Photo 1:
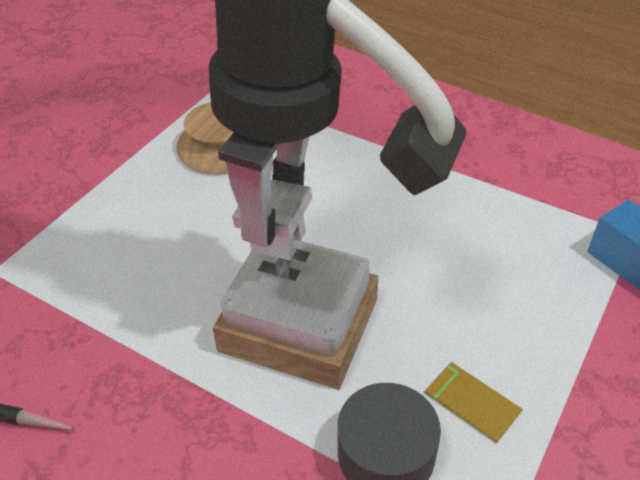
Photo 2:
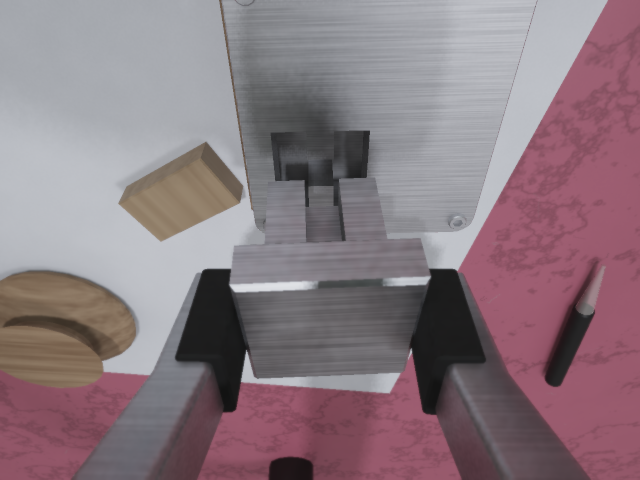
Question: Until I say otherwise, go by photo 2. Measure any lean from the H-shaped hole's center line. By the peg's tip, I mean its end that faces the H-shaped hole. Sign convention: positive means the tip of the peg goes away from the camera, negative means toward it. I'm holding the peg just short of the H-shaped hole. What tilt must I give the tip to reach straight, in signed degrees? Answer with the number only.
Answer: 4
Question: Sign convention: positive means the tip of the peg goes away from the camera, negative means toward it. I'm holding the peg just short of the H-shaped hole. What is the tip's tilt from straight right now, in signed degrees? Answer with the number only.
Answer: -4
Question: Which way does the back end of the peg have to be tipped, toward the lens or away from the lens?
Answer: Toward the lens
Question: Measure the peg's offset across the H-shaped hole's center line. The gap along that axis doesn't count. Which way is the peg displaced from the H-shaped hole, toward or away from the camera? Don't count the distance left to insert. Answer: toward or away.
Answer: away
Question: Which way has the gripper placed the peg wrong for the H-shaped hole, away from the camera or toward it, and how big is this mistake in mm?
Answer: Away from the camera, 2 mm.
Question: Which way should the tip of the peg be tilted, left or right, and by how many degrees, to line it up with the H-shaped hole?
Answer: Right, 2 degrees
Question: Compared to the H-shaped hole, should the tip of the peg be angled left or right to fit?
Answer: Right.
